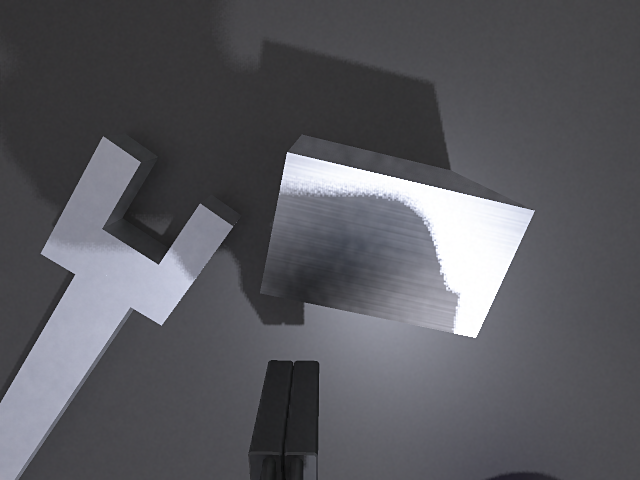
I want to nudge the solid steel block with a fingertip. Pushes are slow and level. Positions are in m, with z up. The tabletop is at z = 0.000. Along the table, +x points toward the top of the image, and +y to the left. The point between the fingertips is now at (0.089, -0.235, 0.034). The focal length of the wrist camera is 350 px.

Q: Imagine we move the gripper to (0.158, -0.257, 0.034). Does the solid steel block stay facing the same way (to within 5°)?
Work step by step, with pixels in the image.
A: The push goes from (294, 384) to (358, 210).
In the image, it goes mostly up.
The center of mass is at (374, 219). Projected to the push's height, it's at (376, 223).
The push's line passes left of the center of mass.
Pushing up, left of the center of mass, turns it clockwise.
Answer: No.

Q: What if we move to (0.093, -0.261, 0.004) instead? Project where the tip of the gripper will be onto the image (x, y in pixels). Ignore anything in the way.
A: (355, 329)

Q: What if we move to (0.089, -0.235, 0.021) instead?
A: (296, 362)

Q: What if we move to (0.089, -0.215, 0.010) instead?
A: (255, 344)

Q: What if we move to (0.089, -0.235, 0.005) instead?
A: (299, 339)
